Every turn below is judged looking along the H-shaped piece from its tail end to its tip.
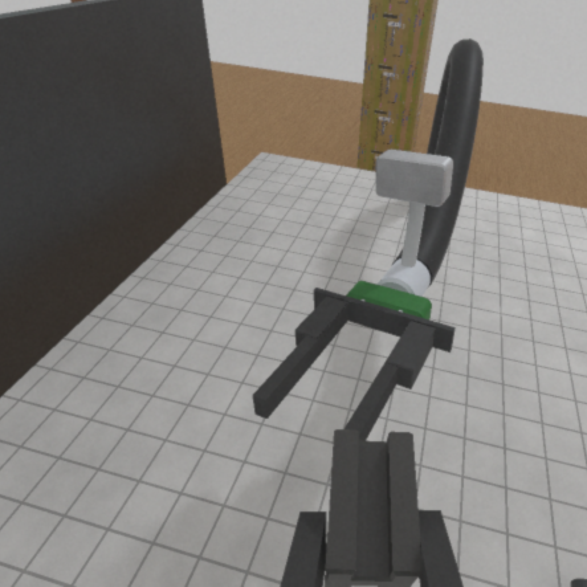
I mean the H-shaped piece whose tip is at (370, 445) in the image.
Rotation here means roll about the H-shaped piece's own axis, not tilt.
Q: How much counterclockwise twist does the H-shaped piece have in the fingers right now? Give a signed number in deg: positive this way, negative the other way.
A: -5
